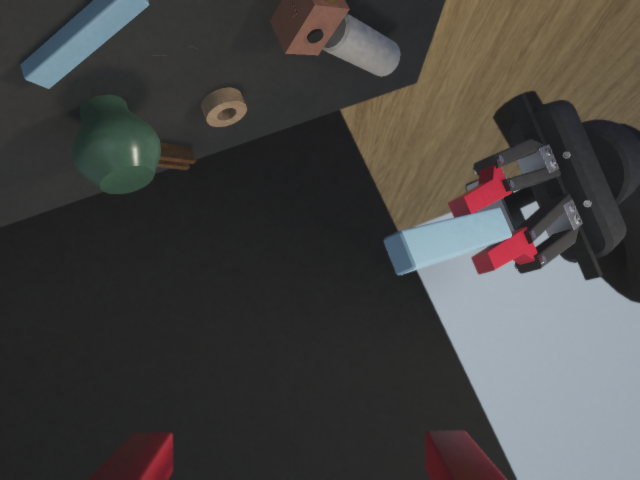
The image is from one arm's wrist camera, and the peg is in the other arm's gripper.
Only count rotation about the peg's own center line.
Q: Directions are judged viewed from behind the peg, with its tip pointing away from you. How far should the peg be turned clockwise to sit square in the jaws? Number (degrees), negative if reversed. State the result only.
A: -5
